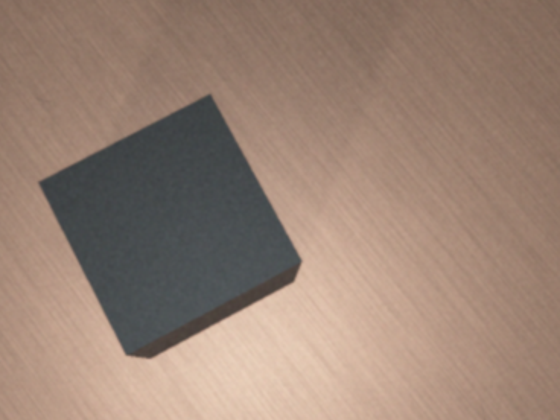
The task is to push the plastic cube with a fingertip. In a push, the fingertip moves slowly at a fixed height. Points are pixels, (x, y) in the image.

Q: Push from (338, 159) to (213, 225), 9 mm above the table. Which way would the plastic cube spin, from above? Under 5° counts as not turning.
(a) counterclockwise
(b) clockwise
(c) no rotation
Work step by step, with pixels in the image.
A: In the image, it goes mostly left.
The center of mass is at (177, 236). Projected to the push's height, it's at (181, 243).
The push's line passes through the center of mass.
Pushing left, through the center of mass, slides it with almost no turn.
Answer: c
